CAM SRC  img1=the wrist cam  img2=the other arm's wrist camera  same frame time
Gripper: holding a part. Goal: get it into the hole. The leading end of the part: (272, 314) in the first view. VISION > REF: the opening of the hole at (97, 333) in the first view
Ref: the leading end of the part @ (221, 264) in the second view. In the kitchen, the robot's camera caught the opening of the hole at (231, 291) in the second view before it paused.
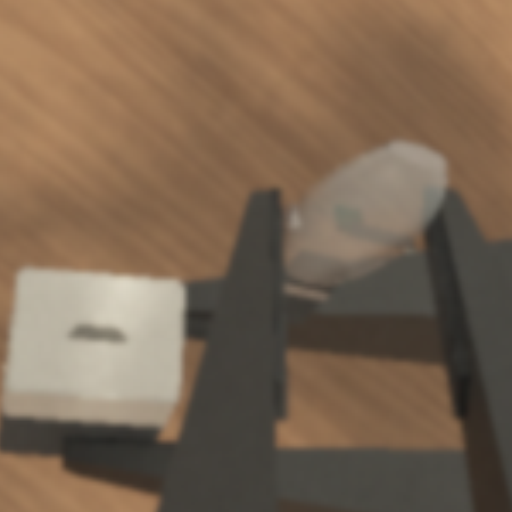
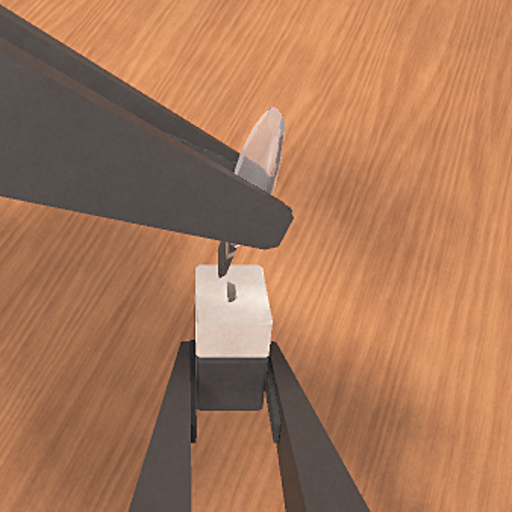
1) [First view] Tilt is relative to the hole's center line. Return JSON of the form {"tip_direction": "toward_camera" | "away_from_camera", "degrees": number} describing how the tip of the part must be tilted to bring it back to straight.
{"tip_direction": "away_from_camera", "degrees": 16}

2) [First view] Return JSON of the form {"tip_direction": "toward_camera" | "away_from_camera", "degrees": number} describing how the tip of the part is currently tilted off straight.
{"tip_direction": "toward_camera", "degrees": 16}

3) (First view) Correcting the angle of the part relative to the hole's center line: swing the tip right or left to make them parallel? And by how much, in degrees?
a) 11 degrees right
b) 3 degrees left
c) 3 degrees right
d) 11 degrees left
a

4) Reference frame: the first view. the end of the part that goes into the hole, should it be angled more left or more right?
right
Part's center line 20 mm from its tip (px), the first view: (360, 217)
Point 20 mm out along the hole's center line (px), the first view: (116, 270)
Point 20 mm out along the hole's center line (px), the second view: (235, 214)
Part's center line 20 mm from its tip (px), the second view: (252, 182)
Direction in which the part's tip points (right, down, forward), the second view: [-0.19, 0.63, 0.76]
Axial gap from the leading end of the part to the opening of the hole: 20 mm
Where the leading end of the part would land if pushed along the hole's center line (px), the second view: (218, 348)
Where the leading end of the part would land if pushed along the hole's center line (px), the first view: (238, 374)

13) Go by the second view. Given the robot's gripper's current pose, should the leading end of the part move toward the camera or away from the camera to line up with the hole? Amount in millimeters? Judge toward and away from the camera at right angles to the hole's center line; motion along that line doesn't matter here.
18 mm away

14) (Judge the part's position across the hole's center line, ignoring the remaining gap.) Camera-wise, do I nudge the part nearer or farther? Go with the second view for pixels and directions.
farther
